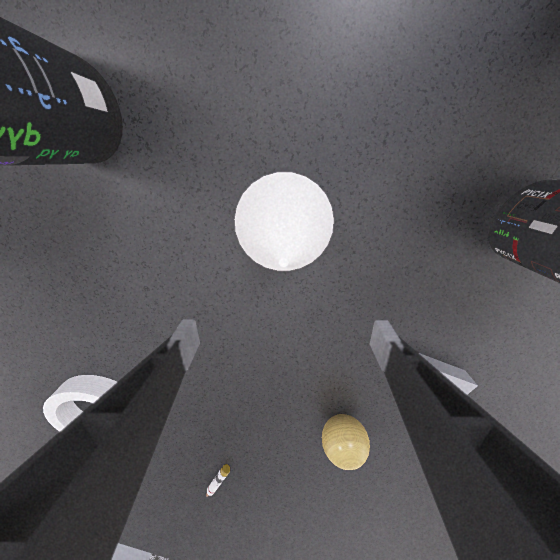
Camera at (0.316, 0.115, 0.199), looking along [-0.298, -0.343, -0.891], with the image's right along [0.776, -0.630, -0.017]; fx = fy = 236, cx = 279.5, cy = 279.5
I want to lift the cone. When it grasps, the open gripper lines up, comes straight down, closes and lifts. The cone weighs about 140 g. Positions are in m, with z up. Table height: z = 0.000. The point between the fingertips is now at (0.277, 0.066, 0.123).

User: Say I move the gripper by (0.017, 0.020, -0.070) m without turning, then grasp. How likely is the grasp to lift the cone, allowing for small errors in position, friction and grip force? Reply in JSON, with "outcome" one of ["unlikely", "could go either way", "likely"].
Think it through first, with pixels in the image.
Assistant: Open fingertips: (228, 226) and (342, 225)
Their height above the table: 0.053 m
Way in: clear.
The fingers overlap it by 0.014 m from their tips.
They meet a corner or a slope.
That's too steep for friction to hold.
Answer: {"outcome": "unlikely"}

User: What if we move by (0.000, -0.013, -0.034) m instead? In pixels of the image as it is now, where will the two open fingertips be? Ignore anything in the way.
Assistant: (234, 306) and (362, 306)

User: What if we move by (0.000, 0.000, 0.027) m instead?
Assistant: (169, 388) and (401, 390)

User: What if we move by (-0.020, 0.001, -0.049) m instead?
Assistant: (201, 295) and (316, 295)

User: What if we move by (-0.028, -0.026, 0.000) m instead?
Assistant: (199, 393) and (346, 394)

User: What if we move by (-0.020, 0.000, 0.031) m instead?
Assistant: (124, 425) and (347, 428)

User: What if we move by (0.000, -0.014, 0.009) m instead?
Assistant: (217, 368) and (397, 369)

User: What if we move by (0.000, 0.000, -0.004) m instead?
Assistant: (201, 324) and (368, 325)

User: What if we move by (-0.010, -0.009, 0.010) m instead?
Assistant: (190, 372) and (368, 374)
